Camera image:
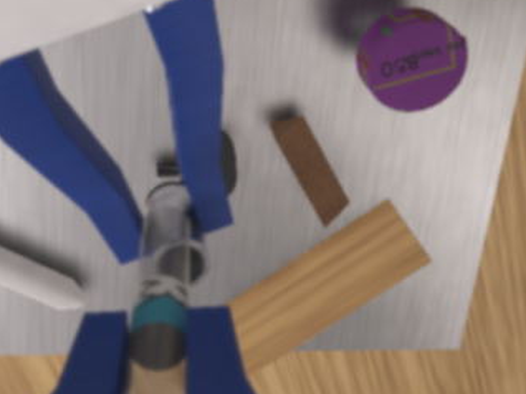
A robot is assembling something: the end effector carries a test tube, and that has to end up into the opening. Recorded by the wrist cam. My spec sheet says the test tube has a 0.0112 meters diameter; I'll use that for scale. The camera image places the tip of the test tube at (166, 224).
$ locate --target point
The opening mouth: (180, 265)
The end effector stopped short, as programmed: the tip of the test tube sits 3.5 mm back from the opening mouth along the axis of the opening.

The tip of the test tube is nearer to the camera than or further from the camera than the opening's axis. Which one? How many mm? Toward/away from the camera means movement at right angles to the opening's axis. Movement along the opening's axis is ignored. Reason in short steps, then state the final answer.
Tip at (166, 224), opening at (180, 265)
Gap along the axis ≈ 3.5 mm
Pushed straight in, it lands at (165, 216)
Its miss has a component of 50.9 px nearer to the camera
Scale that way ≈ 3.43 px/mm
Offset = 50.9 / 3.43 = 14.8 mm
Answer: 14.8 mm nearer
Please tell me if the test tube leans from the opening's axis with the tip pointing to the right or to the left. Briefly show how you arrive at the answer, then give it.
Tip at (166, 224)
50 mm back along its center line: (156, 369)
If it were straight, that would be at (185, 375)
The difference has a component of 28.0 px to the left
At about 5.62 px/mm, that's 28.0 / 5.62 = 5.0 mm
Its back end leans asin(5.0 / 50) = 6° that way, so its tip points to the right
Answer: right
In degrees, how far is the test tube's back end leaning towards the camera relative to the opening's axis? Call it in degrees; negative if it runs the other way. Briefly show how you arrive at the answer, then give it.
If it were straight, the test tube would be seen about 33° from end-on
It's seen about 31° from end-on
Its back end leans 33 - 31 = 2° nearer to the camera, so its tip points further from the camera
Answer: +2
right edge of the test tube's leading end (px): (187, 222)
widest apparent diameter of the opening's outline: 49 px
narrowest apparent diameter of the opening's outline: 41 px
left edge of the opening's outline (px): (156, 269)
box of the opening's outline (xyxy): [156, 245, 205, 286]
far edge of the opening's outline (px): (183, 285)
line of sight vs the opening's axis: 36°
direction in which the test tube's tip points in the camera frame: [-0.04, -0.35, 0.94]
